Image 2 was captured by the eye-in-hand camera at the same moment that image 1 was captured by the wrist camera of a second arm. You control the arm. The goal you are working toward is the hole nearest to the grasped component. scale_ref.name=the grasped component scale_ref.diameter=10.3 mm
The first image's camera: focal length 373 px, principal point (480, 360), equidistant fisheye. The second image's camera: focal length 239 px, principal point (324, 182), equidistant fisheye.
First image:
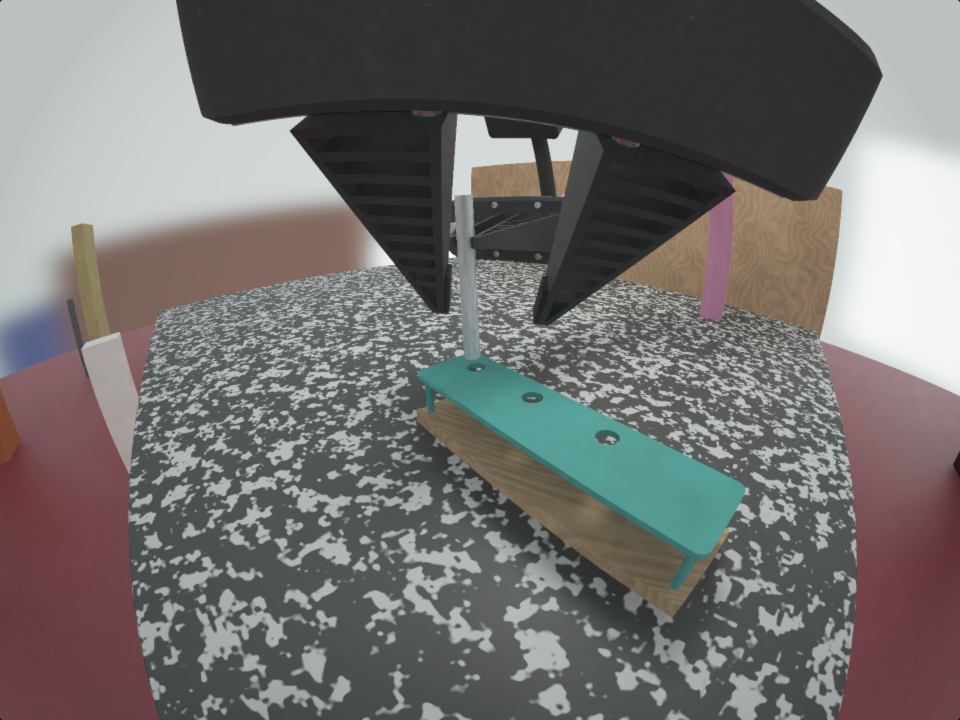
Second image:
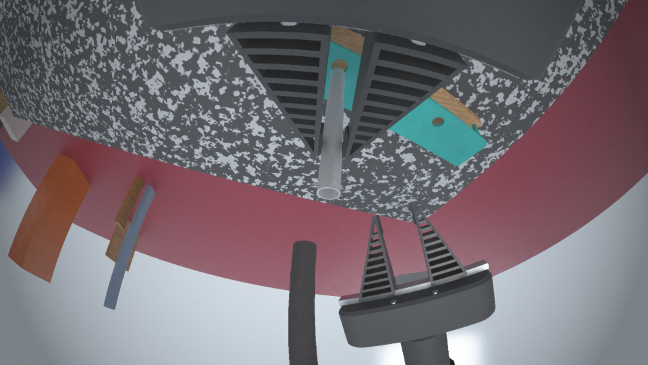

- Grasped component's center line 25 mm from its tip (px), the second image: (336, 92)
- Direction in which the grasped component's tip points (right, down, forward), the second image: [0.08, -0.83, 0.56]
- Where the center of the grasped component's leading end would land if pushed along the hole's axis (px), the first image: (473, 368)
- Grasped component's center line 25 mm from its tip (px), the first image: (470, 319)
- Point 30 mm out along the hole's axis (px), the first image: (473, 323)
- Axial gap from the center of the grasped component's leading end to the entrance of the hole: 8 mm
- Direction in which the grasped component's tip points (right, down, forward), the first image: [0.04, 0.90, 0.43]
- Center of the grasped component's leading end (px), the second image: (337, 73)
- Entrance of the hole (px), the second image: (339, 66)
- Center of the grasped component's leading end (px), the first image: (472, 356)
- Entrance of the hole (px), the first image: (476, 367)
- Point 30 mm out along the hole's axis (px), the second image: (338, 88)
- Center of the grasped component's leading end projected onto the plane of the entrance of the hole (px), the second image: (337, 68)
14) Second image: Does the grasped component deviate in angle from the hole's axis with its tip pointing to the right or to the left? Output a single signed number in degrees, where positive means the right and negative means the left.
0
